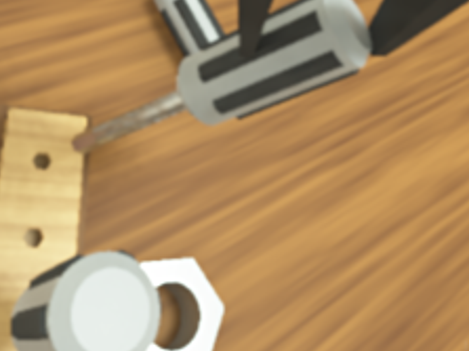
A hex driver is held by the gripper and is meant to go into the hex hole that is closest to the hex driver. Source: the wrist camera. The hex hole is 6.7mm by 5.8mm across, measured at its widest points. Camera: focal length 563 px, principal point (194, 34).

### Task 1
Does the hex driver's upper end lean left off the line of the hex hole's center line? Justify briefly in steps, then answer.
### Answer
Tip at (78, 144)
50 mm back along its center line: (204, 89)
If it were straight, that would be at (129, 86)
The difference has a component of 84.6 px right
At about 3.73 px/mm, that's 84.6 / 3.73 = 22.7 mm
Its upper end leans asin(22.7 / 50) = 27° that way, so its tip points left
So: no
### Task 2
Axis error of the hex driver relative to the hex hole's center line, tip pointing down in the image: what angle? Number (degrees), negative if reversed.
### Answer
6
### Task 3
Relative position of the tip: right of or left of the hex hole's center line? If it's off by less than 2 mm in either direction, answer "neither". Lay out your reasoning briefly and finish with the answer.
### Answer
Tip at (78, 144), hex hole at (42, 160)
Gap along the axis ≈ 17.7 mm
Pushed straight in, it lands at (65, 159)
Its miss has a component of 22.7 px right
Scale that way ≈ 3.03 px/mm
Offset = 22.7 / 3.03 = 7.5 mm
So: right
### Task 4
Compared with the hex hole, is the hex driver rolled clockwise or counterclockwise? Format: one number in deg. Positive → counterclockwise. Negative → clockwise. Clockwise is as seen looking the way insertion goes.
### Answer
0
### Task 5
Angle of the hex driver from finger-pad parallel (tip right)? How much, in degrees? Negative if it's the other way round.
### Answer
-51
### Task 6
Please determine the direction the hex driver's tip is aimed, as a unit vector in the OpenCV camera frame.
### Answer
[-0.78, 0.39, 0.49]
